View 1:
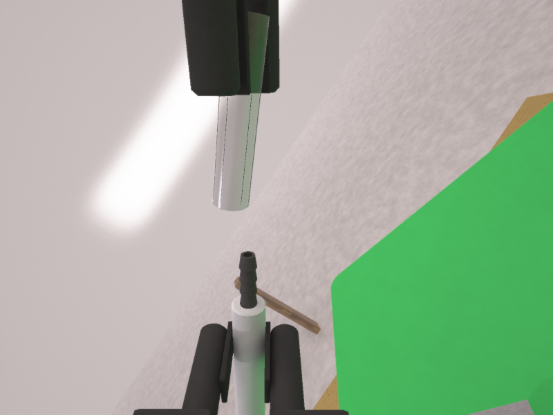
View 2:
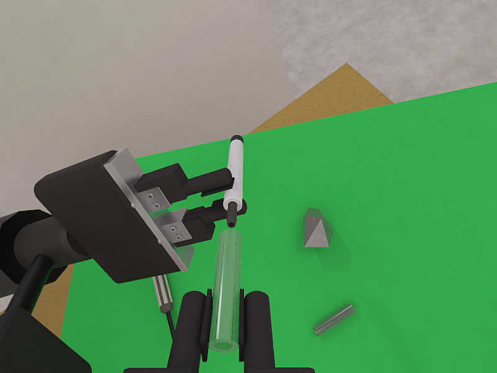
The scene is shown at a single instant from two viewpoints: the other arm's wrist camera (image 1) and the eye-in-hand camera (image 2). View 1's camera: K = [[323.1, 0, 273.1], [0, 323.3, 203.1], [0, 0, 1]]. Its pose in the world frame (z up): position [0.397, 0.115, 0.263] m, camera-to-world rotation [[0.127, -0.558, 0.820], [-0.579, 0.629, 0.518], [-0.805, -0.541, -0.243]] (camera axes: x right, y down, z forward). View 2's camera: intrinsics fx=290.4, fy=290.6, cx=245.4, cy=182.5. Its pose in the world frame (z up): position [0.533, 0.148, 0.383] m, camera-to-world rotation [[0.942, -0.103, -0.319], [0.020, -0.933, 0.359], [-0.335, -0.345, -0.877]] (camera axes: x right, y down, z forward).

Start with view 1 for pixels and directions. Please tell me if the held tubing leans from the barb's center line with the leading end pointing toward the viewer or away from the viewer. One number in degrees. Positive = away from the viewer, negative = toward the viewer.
4

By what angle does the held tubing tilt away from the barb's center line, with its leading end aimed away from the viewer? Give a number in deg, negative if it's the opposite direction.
4

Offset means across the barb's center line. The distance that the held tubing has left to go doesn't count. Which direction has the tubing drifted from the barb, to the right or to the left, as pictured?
It has drifted to the left.

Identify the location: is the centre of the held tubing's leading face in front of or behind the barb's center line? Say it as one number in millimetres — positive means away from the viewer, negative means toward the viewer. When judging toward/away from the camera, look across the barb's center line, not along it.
3.1

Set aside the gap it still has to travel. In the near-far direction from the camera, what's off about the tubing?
It's too far from the camera.
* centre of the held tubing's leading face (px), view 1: x=230, y=203
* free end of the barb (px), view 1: x=247, y=254
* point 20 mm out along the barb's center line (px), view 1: x=246, y=196
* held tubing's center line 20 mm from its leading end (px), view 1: x=236, y=139
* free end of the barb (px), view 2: x=231, y=224
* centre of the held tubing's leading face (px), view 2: x=230, y=236
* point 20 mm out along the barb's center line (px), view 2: x=229, y=250
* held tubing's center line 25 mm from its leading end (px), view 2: x=227, y=281
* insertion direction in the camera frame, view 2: [0.00, -0.51, 0.86]
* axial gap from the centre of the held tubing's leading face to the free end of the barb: 16.6 mm
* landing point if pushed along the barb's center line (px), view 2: x=231, y=216
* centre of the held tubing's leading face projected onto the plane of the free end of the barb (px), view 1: x=232, y=250

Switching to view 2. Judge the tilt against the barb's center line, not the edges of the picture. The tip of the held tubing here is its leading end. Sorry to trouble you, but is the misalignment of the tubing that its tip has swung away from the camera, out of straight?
No

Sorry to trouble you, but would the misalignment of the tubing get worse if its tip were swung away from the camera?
No

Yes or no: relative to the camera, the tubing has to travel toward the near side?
No
